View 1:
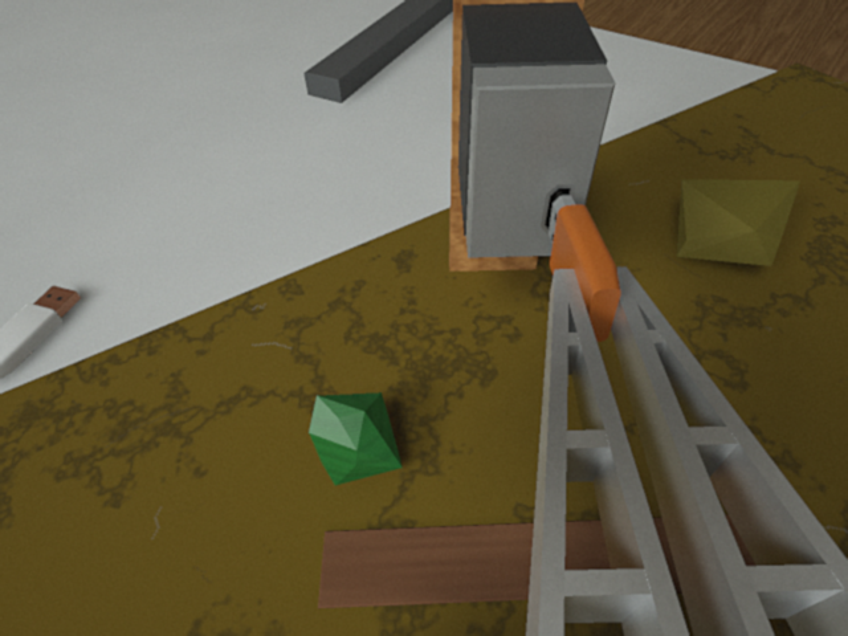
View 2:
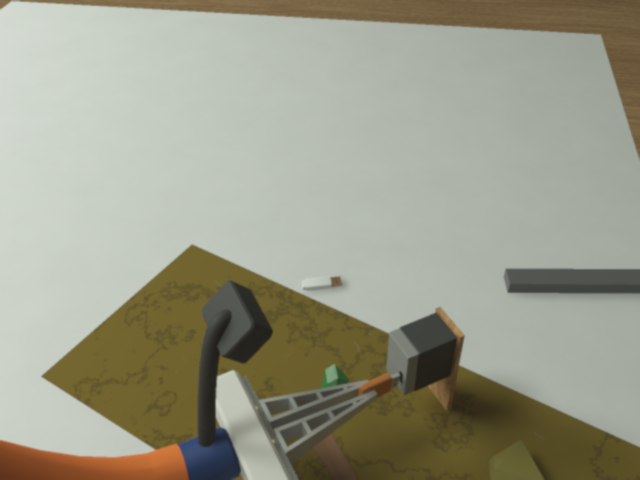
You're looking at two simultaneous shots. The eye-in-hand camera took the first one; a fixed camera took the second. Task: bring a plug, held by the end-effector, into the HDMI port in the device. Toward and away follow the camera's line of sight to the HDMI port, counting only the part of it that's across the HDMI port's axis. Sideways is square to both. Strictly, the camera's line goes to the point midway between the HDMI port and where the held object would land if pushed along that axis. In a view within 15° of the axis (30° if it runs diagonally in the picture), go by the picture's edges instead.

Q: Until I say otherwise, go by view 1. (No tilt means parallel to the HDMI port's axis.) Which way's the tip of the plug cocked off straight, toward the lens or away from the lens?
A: Away

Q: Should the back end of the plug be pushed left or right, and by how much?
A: Left, 5°

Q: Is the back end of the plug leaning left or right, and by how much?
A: Right, 5°

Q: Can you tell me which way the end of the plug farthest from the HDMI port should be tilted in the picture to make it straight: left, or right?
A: Left
